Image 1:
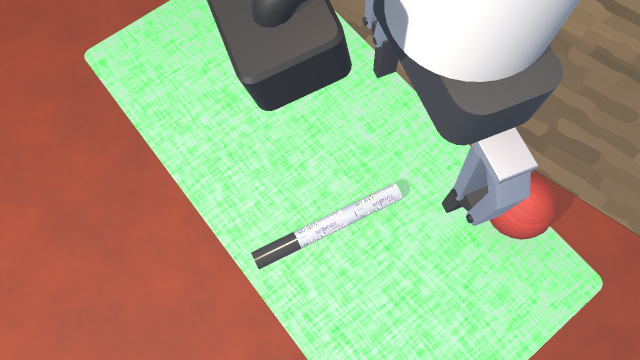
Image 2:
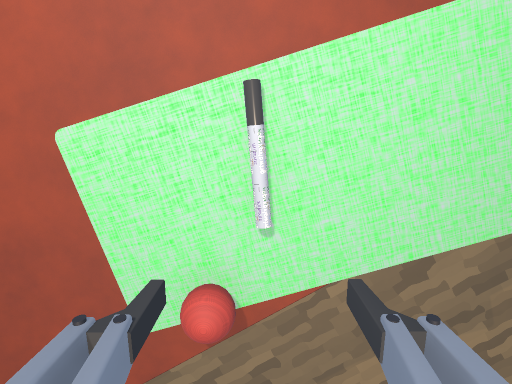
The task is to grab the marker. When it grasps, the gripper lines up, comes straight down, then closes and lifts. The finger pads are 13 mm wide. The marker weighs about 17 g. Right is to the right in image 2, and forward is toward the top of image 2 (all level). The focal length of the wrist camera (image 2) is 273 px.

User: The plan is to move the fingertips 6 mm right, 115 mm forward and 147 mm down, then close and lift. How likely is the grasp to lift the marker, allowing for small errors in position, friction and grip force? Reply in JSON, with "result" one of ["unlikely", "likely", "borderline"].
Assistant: {"result": "likely"}

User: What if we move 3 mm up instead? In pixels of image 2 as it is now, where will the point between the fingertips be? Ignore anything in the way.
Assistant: (256, 295)

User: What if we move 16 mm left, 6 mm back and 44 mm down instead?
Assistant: (231, 262)

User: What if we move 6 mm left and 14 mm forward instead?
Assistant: (244, 266)

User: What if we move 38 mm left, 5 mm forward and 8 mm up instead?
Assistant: (174, 291)
